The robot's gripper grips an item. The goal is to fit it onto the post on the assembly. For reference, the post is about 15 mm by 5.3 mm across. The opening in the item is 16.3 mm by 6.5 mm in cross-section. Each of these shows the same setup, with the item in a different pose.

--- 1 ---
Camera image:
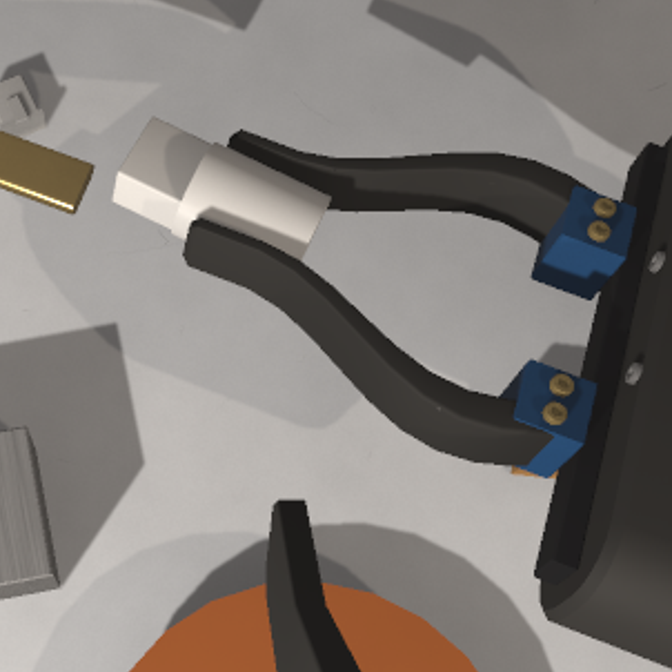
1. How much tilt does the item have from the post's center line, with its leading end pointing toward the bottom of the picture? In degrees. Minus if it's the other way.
-5
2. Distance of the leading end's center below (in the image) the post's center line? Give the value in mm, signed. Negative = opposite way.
-11.5
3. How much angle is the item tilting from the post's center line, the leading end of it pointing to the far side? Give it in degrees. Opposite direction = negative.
0
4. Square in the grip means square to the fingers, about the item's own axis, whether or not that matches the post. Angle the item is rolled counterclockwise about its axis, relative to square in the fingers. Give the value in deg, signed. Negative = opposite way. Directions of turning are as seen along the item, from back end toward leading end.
0
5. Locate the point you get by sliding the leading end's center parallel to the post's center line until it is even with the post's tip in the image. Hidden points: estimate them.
[88, 142]
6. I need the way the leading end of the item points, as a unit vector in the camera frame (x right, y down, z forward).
[-0.90, -0.44, 0.04]
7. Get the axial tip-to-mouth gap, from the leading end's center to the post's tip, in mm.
11.9

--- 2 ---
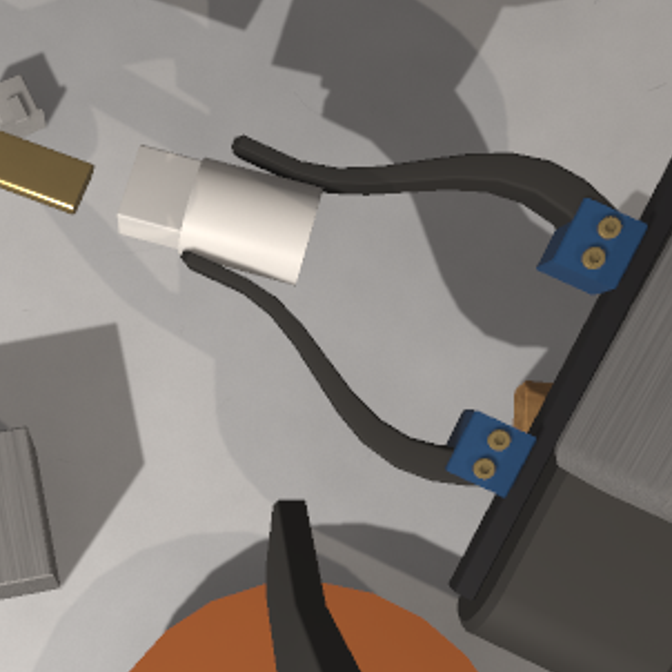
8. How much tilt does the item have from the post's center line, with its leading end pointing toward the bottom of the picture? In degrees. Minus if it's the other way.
5
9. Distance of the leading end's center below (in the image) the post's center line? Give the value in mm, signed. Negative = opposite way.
-4.2
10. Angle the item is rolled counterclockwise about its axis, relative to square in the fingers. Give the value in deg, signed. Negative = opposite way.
-18
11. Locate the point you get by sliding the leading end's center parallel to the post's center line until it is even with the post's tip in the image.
[90, 175]
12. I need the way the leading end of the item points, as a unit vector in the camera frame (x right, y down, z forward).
[-0.96, -0.28, 0.08]
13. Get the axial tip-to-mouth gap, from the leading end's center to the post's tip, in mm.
11.1

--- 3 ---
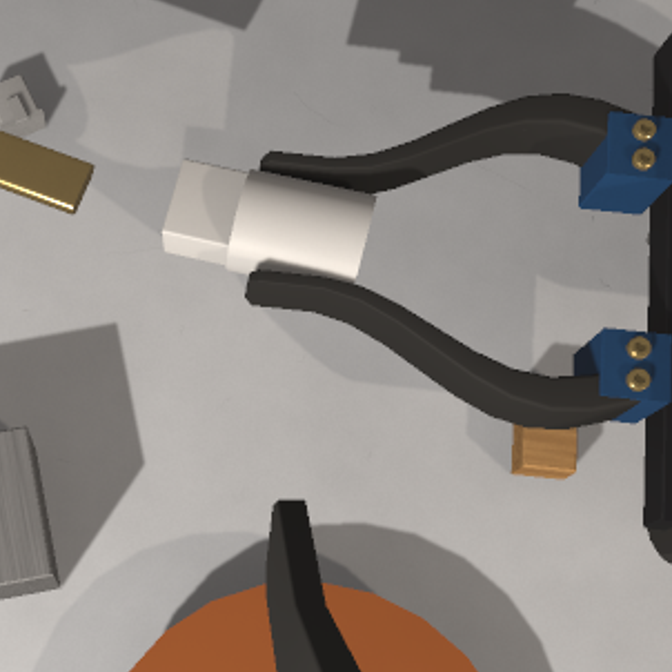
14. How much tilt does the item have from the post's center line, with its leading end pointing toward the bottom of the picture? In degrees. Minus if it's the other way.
7
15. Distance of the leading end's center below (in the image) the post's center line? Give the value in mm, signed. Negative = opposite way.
-4.1
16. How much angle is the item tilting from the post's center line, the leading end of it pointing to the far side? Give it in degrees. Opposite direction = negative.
1
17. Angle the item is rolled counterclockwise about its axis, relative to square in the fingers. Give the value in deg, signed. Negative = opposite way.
-1
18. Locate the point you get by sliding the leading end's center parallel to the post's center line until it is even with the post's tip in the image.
[82, 172]
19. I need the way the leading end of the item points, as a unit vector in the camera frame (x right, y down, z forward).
[-0.96, -0.25, 0.12]
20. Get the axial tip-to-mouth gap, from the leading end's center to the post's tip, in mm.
25.2

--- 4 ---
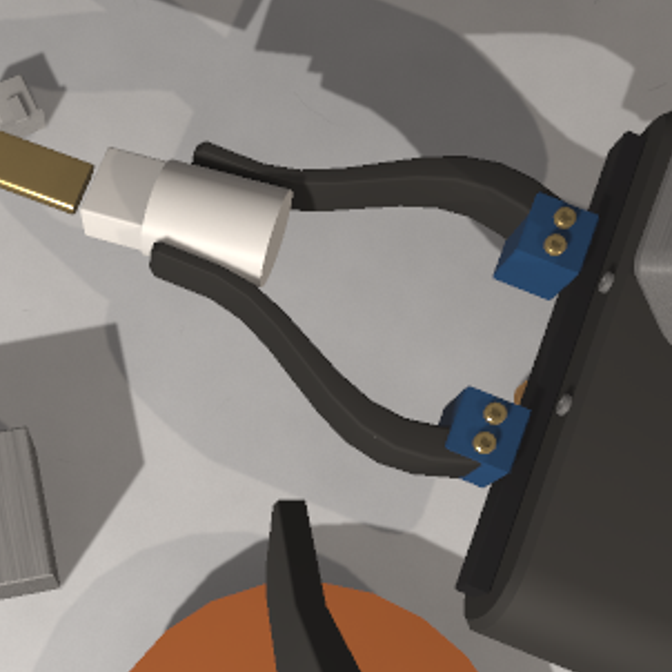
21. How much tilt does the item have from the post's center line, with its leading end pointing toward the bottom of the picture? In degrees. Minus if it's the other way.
5
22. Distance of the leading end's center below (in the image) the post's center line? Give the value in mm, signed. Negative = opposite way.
-0.9
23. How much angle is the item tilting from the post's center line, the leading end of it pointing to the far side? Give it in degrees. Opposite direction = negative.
5
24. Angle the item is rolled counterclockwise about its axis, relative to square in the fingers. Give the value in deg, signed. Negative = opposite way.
-7
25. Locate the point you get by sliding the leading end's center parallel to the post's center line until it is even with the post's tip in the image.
[83, 186]
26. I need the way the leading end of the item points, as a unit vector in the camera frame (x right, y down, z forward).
[-0.94, -0.30, 0.18]
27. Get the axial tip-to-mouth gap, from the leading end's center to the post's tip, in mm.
3.8

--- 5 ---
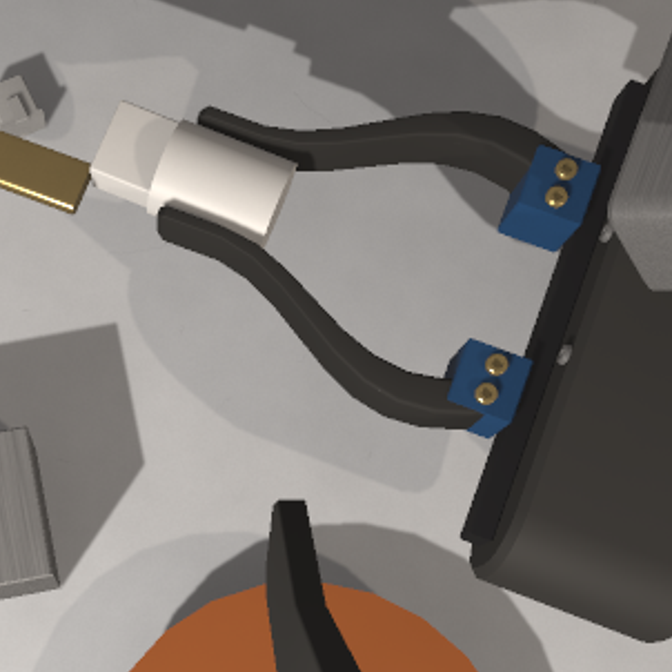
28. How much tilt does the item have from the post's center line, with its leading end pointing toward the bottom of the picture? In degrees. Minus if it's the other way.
-2
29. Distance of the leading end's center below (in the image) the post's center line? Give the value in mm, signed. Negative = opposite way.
-13.3
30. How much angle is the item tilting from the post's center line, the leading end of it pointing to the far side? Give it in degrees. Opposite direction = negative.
1
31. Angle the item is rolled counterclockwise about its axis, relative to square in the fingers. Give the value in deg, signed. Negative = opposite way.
3
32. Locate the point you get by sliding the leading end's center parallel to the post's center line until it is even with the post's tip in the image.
[104, 142]
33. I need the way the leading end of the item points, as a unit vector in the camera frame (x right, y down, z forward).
[-0.92, -0.39, 0.08]
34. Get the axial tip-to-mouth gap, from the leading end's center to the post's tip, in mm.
0.5

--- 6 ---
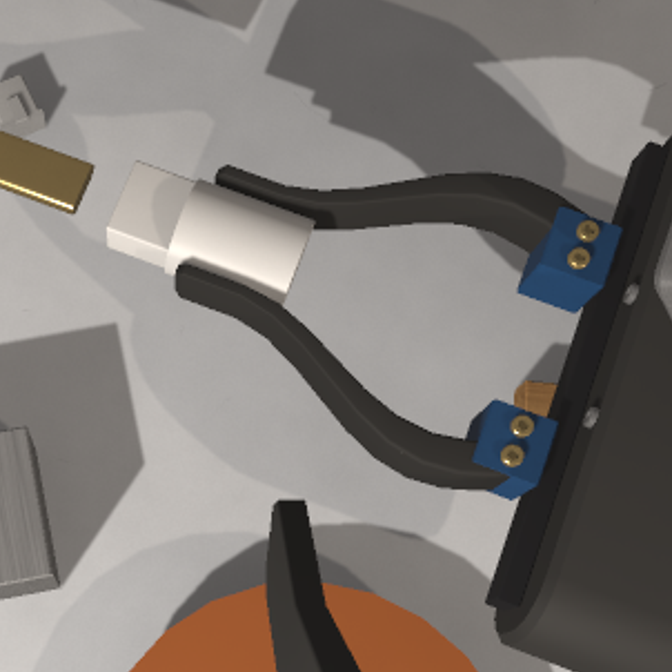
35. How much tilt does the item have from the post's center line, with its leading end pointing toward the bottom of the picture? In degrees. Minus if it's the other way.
0
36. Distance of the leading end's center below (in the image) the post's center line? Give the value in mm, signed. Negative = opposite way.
0.0
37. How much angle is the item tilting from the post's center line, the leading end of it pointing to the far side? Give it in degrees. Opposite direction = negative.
0
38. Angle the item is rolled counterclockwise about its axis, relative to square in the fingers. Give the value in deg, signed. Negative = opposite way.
0
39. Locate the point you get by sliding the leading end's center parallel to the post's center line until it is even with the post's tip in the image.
[83, 189]
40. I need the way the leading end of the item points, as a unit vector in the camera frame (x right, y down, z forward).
[-0.93, -0.36, 0.07]
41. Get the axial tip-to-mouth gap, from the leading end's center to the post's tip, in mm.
10.8

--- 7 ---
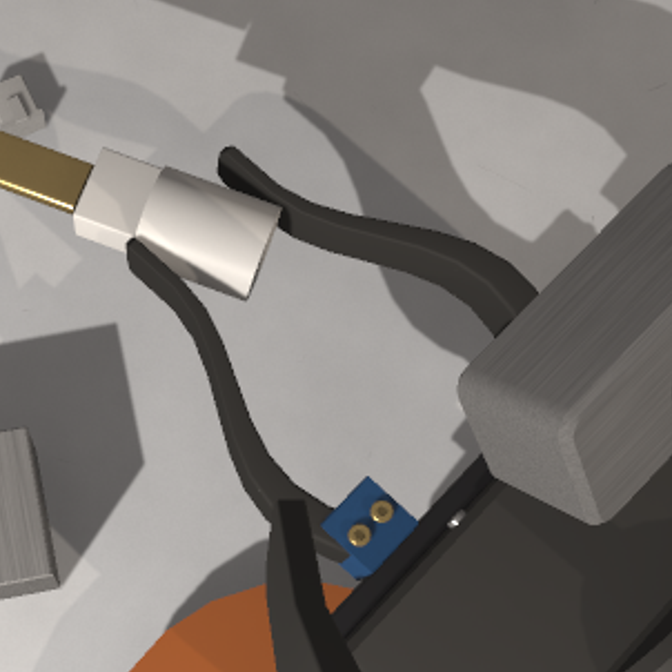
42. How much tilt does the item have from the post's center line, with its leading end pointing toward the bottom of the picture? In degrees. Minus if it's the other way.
0
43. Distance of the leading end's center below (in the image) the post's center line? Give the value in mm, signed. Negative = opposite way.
-0.2
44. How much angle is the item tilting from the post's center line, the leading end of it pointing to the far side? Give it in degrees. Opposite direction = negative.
0
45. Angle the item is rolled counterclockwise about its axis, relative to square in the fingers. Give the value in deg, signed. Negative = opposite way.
-1
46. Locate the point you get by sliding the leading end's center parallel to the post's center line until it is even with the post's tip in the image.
[83, 189]
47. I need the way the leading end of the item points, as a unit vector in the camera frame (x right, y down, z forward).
[-0.93, -0.36, 0.07]
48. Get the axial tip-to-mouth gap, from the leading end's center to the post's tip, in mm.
1.5

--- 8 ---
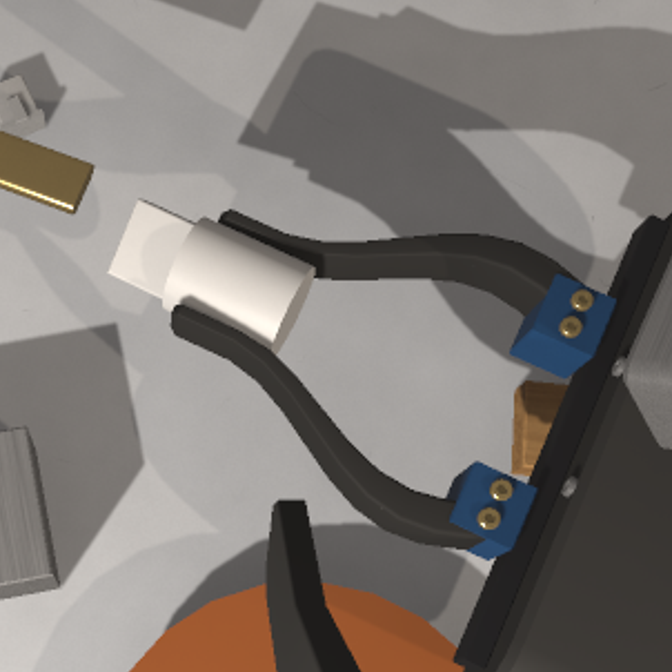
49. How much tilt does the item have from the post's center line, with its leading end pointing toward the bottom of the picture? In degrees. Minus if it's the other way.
-4
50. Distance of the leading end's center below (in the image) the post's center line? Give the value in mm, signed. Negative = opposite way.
7.5
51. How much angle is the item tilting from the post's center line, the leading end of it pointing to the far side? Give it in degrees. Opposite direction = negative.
8
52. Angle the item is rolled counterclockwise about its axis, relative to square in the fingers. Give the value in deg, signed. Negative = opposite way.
26
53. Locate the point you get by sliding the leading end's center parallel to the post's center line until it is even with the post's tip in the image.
[78, 218]
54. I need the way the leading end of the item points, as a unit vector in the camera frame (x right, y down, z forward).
[-0.87, -0.46, 0.19]
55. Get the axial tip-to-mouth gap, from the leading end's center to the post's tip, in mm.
14.8
